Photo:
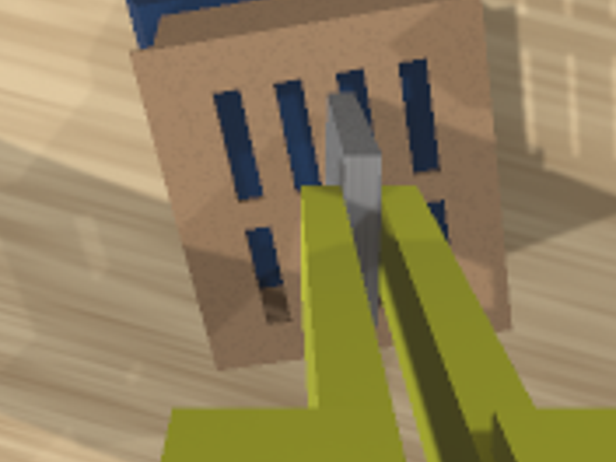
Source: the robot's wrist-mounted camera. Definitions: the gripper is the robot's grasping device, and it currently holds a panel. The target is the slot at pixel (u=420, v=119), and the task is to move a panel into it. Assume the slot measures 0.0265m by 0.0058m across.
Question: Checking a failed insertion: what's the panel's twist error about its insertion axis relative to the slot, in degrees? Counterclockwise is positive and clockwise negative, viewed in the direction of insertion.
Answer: -10°
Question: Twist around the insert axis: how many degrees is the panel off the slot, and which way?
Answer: 10°, clockwise
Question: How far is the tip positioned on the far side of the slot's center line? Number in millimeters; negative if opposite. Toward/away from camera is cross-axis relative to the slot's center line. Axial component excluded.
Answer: 1.1
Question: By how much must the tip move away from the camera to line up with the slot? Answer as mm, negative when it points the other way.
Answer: -1.1
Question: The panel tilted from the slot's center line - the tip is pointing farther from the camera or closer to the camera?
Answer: farther
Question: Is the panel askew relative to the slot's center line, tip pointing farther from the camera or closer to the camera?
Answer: farther
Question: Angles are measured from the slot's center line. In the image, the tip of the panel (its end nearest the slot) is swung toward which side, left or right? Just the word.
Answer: left
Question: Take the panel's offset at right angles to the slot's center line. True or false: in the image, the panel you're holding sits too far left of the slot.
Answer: True
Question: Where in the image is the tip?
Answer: [339, 158]
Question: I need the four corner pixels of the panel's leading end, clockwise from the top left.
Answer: [326, 93], [354, 93], [352, 221], [325, 221]
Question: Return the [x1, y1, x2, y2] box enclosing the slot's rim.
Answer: [397, 57, 441, 176]
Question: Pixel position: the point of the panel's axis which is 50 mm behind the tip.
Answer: [357, 226]
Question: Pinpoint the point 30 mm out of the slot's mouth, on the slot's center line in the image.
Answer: [437, 194]
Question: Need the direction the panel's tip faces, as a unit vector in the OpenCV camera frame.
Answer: [0.00, -0.23, 0.97]
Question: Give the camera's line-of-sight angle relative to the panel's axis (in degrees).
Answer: 12°
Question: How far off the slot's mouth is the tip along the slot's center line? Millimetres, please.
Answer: 9.0 mm
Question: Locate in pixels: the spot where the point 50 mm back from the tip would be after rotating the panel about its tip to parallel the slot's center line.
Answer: [352, 311]
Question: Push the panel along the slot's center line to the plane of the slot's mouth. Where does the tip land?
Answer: [337, 137]
